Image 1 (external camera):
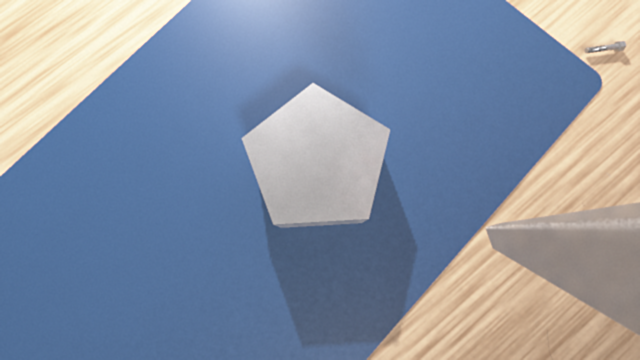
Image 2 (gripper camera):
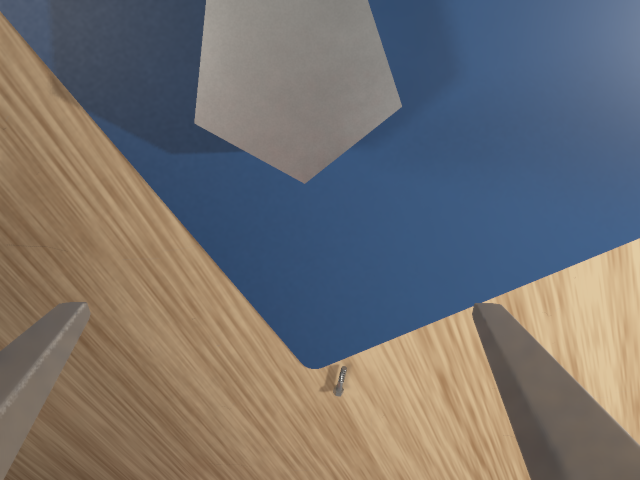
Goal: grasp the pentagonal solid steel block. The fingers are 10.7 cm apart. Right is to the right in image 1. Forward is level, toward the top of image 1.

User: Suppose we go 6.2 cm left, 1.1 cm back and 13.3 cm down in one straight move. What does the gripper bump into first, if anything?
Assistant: The table
